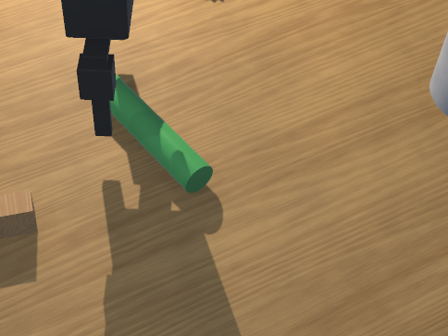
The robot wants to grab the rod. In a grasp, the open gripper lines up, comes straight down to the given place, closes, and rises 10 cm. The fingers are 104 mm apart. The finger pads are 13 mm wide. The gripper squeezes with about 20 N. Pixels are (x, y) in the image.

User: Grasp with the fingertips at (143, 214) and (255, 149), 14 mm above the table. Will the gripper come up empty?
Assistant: No.
